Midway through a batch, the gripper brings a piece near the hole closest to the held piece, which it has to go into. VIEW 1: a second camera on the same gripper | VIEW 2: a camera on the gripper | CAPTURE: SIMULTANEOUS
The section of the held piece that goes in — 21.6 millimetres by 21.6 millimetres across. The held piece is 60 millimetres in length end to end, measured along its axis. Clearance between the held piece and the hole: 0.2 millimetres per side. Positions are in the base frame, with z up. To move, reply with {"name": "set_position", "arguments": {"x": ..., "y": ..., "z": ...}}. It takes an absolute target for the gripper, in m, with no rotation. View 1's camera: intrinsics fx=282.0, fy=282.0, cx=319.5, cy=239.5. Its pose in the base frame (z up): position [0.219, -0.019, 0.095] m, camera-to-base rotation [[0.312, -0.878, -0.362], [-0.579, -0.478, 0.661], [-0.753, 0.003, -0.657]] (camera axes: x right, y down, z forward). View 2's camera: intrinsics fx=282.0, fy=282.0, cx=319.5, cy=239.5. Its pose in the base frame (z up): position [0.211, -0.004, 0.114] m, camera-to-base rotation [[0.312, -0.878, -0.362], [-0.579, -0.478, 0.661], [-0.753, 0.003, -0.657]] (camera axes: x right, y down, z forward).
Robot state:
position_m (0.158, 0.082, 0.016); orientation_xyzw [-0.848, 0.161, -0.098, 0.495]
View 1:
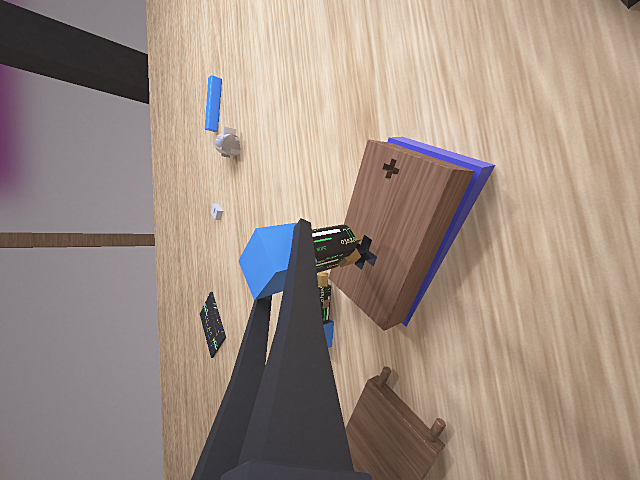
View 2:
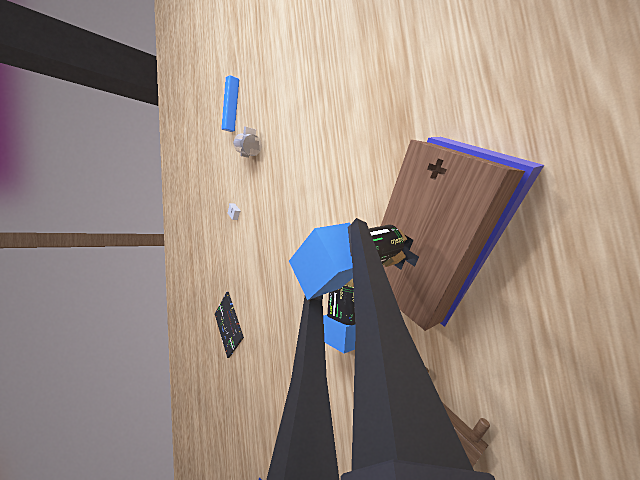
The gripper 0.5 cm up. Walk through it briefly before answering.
Now at (0.158, 0.082, 0.016)
Move by (0.000, 0.000, 0.005)
x: 0.158 + 0.000 = 0.158
y: 0.082 + 0.000 = 0.082
z: 0.016 + 0.005 = 0.021
So: {"name": "set_position", "arguments": {"x": 0.158, "y": 0.082, "z": 0.021}}
